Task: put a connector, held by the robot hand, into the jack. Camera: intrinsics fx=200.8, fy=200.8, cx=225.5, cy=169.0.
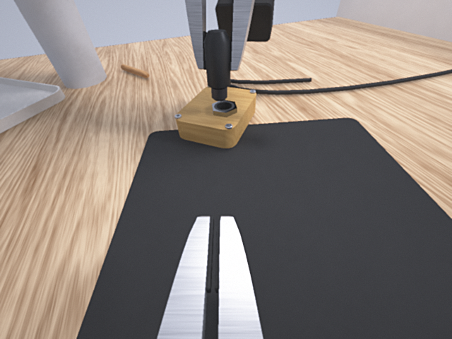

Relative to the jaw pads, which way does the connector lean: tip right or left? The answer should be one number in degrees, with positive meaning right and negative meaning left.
-1
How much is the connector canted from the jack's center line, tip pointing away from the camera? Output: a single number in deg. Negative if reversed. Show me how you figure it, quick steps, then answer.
If it were straight, the connector would be seen about 64° from end-on
It's seen about 67° from end-on
Its upper end leans 67 - 64 = 3° away from the camera, so its tip points toward the camera
Final answer: -3
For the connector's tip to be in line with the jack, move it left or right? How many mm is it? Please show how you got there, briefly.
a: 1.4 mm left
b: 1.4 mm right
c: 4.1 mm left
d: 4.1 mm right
Tip at [219, 99], jack at [224, 105]
Gap along the axis ≈ 9.5 mm
Pushed straight in, it lands at [220, 108]
Its miss has a component of 4.1 px left
Scale that way ≈ 1.0 px/mm
Offset = 4.1 / 1.0 = 4.1 mm
Final answer: d
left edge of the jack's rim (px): [216, 106]
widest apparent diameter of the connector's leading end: 11 px
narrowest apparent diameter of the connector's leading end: 5 px
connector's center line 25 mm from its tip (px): [218, 71]
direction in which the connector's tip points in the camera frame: [0.02, 0.74, 0.68]
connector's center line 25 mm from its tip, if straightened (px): [217, 71]
